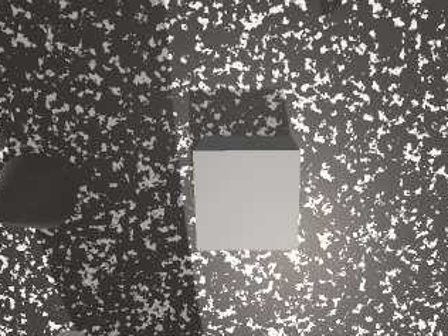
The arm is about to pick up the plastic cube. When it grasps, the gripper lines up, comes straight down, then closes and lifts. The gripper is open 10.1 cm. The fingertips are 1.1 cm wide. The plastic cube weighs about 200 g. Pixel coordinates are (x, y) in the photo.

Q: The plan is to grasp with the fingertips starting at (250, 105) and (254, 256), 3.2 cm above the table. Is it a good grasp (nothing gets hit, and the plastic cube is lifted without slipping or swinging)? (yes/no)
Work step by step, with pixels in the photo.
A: Way in: clear.
The fingers overlap it by 2.9 cm from their tips.
Width at the pads: 6.0 cm
Once gripped, the pads press on it head-on.
Weight: about 200 g
Center of mass: (247, 188), 0.4 cm horizontally from the middle of where it's gripped
The pads can hold that.
Answer: yes
